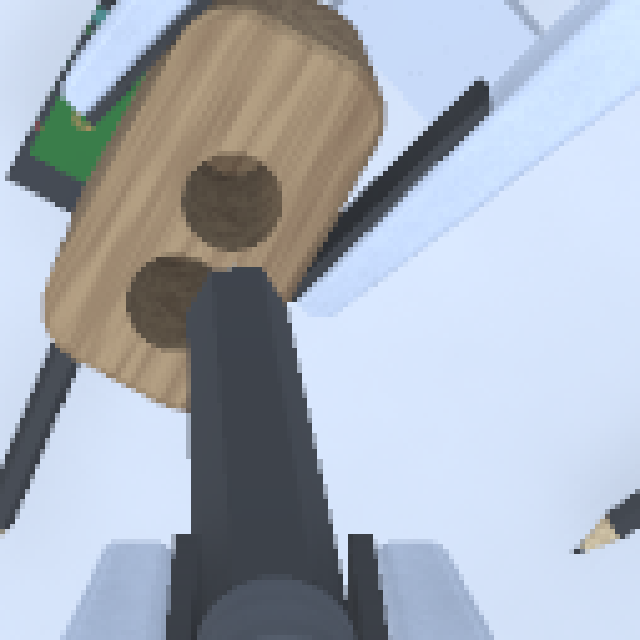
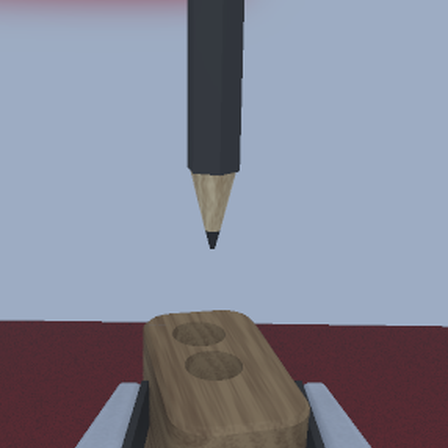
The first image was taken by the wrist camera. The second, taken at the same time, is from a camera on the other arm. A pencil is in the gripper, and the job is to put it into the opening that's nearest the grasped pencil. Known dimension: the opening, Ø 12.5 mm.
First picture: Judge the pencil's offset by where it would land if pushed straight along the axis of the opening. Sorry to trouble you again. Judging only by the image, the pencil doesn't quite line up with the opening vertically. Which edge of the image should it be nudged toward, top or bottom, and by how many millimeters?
Top, 2 mm
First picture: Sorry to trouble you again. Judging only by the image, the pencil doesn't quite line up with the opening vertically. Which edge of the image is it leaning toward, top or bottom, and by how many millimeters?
Bottom, 2 mm
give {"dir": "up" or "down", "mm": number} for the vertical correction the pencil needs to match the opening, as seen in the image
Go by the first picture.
{"dir": "up", "mm": 2}
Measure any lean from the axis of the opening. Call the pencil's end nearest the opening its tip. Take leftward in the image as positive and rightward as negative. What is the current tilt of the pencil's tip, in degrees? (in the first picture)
2°
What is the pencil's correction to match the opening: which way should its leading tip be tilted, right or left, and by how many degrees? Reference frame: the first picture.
Right, 2 degrees
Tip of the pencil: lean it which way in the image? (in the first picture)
Right
